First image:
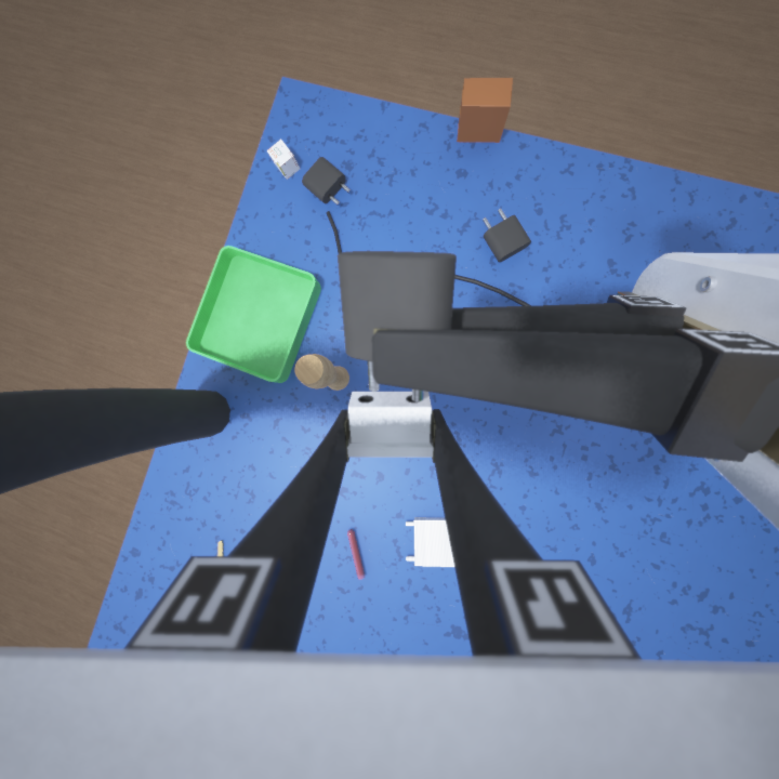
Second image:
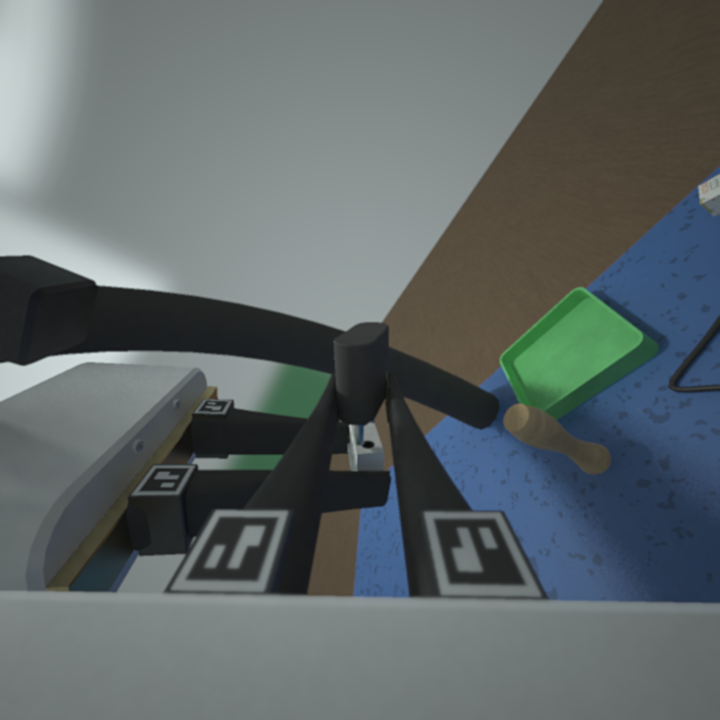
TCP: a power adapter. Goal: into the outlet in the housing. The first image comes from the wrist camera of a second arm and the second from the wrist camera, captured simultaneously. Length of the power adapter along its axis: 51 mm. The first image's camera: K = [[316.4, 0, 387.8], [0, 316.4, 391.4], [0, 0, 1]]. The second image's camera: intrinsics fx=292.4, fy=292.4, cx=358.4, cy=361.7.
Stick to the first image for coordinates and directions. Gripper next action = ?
Turn the power adapter 26° counterclockwise, as seen from its rear end. Shift the power adapter 2.2 mm left. Then slide it straight in.
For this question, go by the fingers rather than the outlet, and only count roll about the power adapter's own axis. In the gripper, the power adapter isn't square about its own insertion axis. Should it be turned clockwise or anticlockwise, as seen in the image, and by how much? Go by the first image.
anticlockwise, 17°
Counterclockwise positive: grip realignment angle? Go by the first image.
+17°
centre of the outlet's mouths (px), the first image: [389, 399]
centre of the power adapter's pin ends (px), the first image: [395, 394]
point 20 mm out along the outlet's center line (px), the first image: [388, 351]
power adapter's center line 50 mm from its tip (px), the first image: [394, 256]
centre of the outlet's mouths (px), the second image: [364, 433]
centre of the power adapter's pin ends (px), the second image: [365, 432]
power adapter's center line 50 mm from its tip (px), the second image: [363, 333]
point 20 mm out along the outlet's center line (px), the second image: [364, 397]
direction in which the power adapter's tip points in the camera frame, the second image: [0.03, 0.94, 0.35]
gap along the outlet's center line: 2.0 mm
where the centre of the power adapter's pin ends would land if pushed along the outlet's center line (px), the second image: [365, 435]
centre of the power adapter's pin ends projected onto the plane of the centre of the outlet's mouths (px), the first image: [395, 398]
